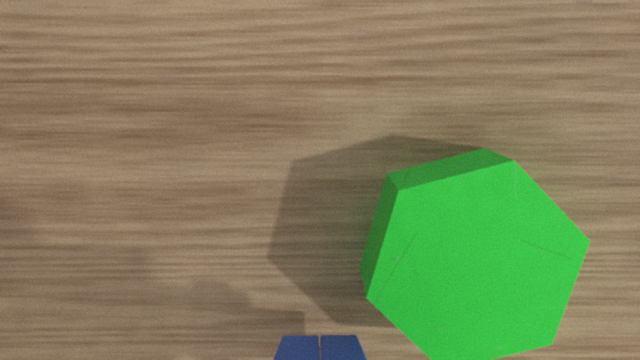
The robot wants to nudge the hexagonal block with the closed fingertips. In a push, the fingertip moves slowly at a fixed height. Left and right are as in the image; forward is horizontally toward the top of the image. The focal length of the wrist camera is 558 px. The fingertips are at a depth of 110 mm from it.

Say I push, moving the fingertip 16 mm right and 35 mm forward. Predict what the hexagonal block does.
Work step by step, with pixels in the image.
The push goes from (319, 359) to (403, 184).
In the image, it goes mostly up.
The center of mass is at (465, 254).
The push's line passes left of the center of mass.
Pushing up, left of the center of mass, turns it clockwise.
Answer: It slides, and turns clockwise by about 55° (seen from above).

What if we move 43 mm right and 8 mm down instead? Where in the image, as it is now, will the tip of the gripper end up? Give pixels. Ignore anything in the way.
(520, 339)
